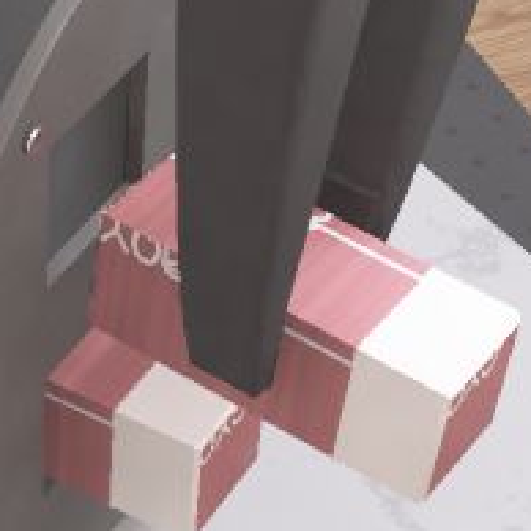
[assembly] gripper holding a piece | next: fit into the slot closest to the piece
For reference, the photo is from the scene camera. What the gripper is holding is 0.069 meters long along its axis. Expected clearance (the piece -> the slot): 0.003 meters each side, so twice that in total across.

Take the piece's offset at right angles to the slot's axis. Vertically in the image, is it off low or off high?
Low

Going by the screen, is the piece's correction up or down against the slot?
The correction is up on the screen.

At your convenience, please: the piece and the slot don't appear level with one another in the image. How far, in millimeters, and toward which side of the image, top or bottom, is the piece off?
Toward the bottom, 7 mm

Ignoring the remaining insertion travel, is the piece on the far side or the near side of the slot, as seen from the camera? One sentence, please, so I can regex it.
It is on the far side.

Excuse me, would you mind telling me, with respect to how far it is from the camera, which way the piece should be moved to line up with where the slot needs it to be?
Nearer the camera

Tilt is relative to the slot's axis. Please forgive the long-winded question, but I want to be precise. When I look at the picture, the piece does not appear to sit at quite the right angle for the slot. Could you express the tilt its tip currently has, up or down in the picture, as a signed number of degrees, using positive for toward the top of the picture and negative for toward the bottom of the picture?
+4°

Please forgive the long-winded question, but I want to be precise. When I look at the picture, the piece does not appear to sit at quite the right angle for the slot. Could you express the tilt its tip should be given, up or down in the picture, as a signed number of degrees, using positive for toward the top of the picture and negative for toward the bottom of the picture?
-4°
